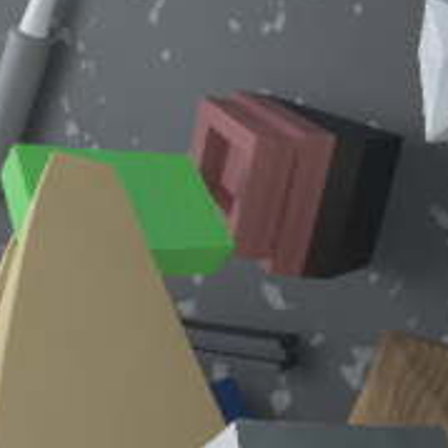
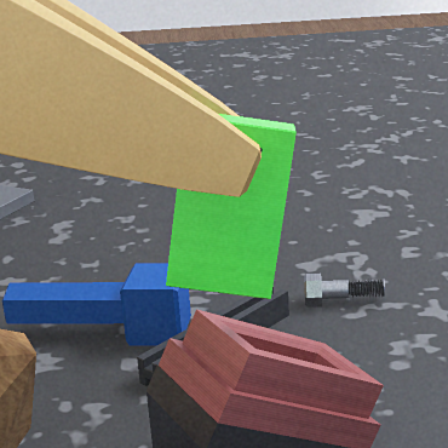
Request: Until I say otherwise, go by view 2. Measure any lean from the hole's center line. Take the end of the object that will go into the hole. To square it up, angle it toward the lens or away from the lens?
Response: Toward the lens
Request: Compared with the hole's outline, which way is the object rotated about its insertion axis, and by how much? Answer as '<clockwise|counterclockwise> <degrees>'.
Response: clockwise 29
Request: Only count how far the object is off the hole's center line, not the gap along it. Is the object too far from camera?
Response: No
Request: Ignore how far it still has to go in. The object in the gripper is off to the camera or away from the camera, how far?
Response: To the camera, 10.6 mm.
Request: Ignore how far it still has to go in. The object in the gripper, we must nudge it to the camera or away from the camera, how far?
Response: Away from the camera, 10.6 mm.
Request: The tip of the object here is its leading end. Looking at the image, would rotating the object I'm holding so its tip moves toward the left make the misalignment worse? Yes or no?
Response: No
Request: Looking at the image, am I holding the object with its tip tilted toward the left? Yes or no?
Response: No
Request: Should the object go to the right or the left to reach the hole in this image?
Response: The right
